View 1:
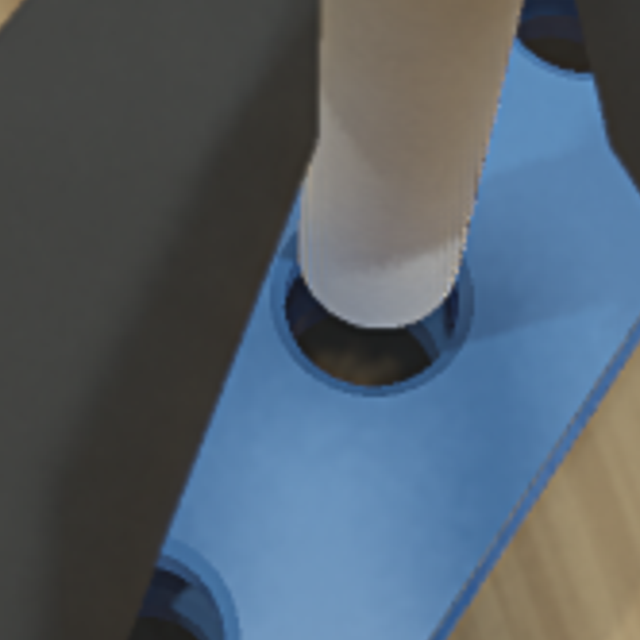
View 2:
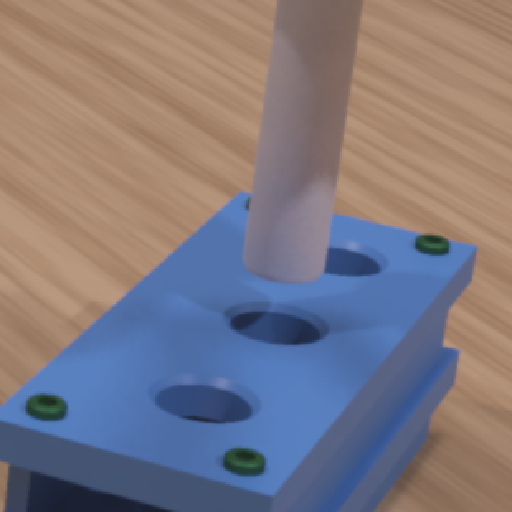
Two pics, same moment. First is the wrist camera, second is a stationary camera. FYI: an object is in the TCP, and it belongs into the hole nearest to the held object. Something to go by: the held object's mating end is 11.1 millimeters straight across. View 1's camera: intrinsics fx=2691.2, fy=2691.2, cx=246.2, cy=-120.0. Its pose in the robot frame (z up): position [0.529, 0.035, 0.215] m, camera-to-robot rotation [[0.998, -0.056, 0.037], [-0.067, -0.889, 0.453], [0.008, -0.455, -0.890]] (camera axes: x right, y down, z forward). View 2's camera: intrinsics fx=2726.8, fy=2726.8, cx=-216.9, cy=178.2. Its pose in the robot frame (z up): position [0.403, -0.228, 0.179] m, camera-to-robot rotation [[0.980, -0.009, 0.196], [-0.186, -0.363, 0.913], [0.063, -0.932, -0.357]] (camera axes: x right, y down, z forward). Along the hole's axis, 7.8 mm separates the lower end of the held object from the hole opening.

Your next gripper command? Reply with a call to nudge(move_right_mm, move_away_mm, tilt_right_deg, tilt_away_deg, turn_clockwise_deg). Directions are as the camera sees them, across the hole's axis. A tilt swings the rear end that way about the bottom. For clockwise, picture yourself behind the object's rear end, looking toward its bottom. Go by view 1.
nudge(0.0, -0.4, 0, 0, 0)
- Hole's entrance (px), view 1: (372, 296)
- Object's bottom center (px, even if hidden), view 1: (378, 254)
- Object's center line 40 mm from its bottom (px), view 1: (415, 13)
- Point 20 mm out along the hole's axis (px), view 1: (387, 198)
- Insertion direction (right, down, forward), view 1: [-0.01, 0.45, 0.89]
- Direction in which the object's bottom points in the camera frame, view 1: [-0.01, 0.46, 0.89]
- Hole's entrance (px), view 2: (275, 322)
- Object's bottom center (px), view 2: (282, 269)
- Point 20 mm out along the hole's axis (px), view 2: (294, 187)
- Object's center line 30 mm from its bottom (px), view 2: (311, 61)
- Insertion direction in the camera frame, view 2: [-0.06, 0.93, 0.36]
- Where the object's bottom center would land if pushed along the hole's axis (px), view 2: (275, 321)
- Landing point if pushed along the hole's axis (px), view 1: (373, 290)
